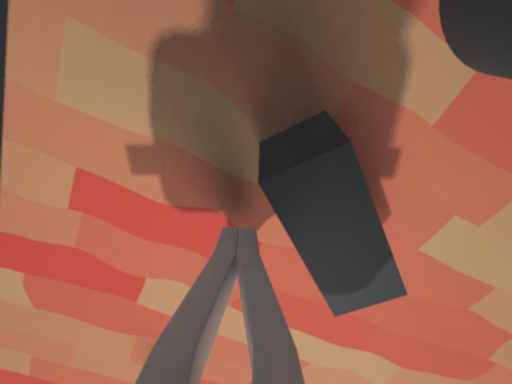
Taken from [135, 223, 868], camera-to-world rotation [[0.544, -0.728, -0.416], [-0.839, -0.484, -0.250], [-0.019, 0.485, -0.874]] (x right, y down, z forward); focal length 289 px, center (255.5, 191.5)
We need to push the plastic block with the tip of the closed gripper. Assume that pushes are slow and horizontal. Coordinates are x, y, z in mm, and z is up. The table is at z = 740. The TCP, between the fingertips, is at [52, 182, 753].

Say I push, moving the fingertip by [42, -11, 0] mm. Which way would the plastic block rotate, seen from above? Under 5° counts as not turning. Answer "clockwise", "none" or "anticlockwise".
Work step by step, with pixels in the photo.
The push goes from [239, 240] to [308, 190].
In the photo, it goes mostly right.
The center of mass is at [330, 215]. Projected to the push's height, it's at [326, 206].
The push's line passes above the center of mass.
Pushing right, above the center of mass, turns it clockwise.
Answer: clockwise

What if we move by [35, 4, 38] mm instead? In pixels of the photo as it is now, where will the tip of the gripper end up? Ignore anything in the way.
[276, 236]
